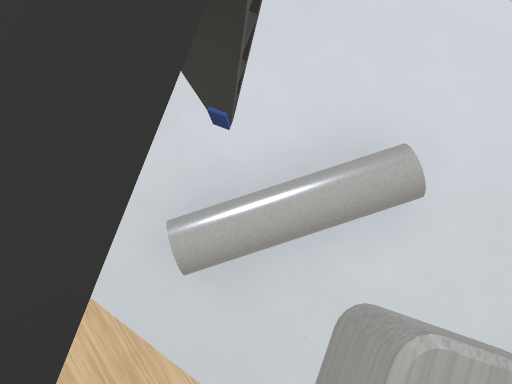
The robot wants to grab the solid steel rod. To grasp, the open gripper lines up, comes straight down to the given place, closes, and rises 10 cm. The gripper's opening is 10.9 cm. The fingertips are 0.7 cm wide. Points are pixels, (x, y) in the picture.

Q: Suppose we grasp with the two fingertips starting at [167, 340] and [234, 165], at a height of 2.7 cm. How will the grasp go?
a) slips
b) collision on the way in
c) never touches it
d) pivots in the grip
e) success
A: a
